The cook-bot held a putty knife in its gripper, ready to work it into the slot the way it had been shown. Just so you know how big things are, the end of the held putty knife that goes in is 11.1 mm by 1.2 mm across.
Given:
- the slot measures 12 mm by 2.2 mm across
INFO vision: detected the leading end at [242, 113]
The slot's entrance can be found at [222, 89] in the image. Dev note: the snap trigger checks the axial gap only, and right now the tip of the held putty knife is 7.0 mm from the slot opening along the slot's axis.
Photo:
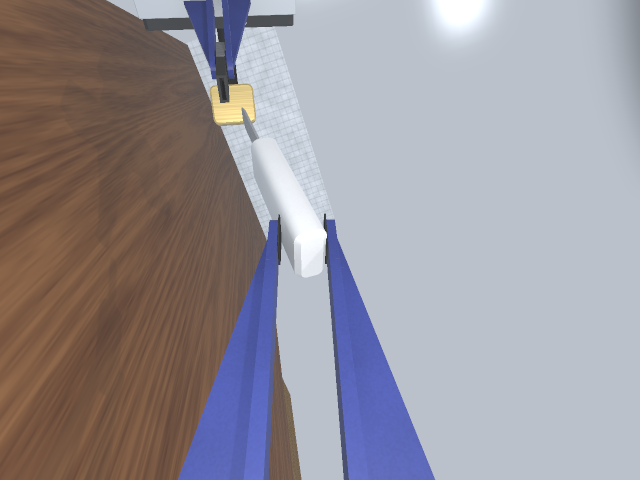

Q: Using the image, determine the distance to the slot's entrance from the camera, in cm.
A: 23.6 cm
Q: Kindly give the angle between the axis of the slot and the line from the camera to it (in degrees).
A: 22°
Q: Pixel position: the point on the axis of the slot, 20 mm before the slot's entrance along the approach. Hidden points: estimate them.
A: [223, 105]
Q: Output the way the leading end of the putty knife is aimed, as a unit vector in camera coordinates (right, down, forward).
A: [-0.34, -0.66, 0.67]
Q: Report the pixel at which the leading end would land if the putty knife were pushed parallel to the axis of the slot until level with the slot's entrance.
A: [242, 108]
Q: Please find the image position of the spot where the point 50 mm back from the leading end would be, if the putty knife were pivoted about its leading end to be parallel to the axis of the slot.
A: [247, 161]
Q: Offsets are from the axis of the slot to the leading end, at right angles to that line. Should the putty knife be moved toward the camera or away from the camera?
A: toward the camera
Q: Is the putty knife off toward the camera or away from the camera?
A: away from the camera
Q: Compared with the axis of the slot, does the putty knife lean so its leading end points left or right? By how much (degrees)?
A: left, 9°
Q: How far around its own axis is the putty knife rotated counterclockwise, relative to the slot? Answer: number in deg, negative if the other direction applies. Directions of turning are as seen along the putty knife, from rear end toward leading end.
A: 0
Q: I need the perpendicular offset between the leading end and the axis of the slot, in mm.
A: 14.6 mm
